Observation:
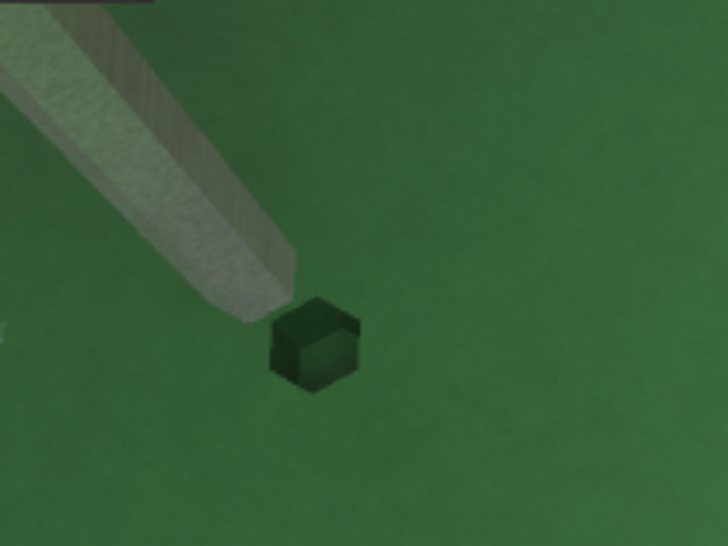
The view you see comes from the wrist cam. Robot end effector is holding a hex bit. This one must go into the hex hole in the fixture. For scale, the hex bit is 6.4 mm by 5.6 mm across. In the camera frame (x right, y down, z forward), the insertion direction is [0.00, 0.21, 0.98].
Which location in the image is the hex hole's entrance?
(314, 345)
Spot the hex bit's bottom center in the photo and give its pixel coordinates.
(252, 277)
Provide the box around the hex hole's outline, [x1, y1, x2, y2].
[269, 299, 360, 391]
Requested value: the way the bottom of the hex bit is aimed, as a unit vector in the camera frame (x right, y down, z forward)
[0.00, 0.21, 0.98]
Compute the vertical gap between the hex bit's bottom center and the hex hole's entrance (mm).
15.7 mm
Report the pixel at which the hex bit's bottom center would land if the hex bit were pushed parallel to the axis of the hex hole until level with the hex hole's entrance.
(314, 347)
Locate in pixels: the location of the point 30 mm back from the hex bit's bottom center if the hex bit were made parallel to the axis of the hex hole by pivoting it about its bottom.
(88, 92)
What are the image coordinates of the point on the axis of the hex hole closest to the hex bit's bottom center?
(253, 275)
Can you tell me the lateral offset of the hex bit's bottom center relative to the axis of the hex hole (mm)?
0.2 mm
